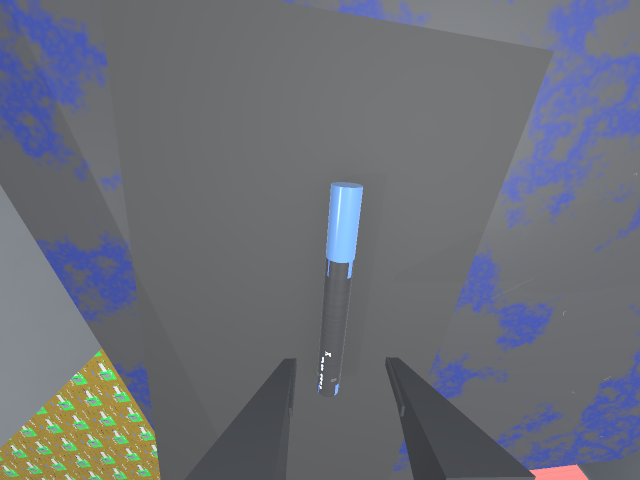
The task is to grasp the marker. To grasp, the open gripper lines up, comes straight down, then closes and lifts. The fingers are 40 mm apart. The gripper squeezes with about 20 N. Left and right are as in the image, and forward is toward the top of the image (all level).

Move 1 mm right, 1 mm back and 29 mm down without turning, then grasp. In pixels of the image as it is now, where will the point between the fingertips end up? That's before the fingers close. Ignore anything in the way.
[337, 320]

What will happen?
The fingers miss it, and close on air.

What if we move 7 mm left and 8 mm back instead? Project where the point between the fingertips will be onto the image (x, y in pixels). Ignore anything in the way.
[325, 374]

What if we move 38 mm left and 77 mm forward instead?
[237, 191]

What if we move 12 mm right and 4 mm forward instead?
[369, 354]

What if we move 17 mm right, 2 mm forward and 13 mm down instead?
[372, 336]

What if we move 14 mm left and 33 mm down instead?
[312, 315]

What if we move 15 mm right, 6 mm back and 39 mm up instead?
[396, 470]

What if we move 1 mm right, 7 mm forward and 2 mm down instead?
[342, 346]
